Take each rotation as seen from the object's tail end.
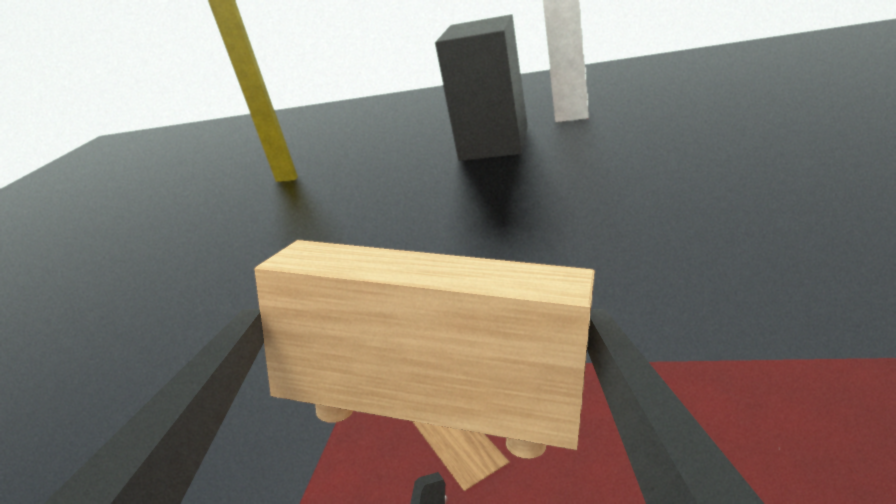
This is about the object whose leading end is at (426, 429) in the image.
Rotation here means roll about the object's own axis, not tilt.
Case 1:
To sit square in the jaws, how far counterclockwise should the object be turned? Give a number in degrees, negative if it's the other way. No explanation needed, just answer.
+16
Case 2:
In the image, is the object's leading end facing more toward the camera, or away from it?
away
